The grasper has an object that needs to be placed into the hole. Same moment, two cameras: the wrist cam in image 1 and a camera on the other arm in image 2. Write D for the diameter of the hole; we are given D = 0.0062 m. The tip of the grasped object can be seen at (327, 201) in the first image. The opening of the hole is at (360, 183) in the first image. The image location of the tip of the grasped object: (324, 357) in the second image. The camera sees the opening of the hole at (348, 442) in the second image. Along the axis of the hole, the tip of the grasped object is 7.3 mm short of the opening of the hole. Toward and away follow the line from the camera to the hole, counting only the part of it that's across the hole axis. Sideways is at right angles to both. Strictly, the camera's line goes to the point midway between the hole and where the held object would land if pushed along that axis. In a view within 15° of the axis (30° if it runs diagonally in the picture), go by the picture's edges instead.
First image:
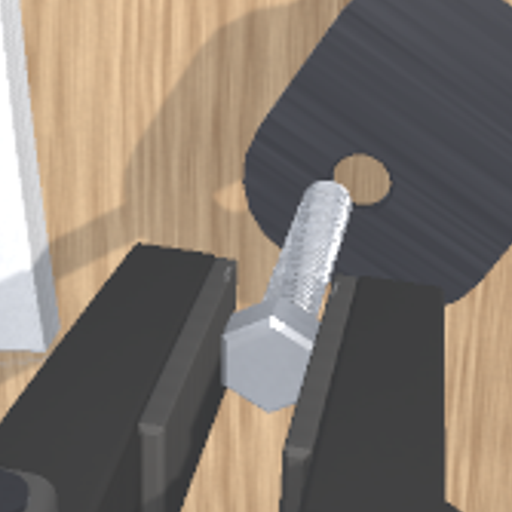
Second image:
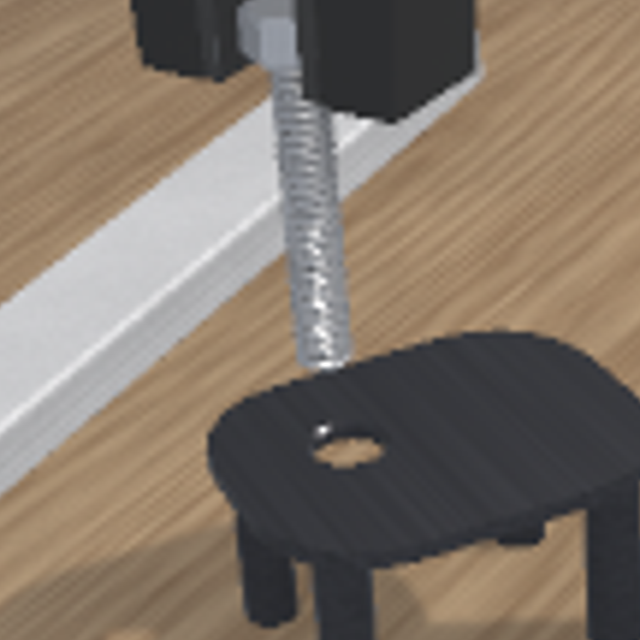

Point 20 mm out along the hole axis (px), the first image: (333, 269)
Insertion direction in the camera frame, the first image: [-0.02, -0.43, 0.90]
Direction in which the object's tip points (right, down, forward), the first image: [-0.02, -0.43, 0.90]
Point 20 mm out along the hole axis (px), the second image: (331, 235)
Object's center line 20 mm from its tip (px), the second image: (305, 144)
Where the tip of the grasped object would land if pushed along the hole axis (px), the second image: (330, 430)
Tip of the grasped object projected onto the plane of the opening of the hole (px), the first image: (337, 173)
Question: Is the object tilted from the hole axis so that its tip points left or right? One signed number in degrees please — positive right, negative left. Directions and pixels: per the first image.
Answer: 0.0
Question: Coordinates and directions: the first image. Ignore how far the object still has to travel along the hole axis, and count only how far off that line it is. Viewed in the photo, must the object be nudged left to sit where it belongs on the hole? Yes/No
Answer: No
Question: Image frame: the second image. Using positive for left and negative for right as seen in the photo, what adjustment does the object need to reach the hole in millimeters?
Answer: -1.4 mm
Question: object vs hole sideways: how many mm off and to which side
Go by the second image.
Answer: 1.4 mm, left
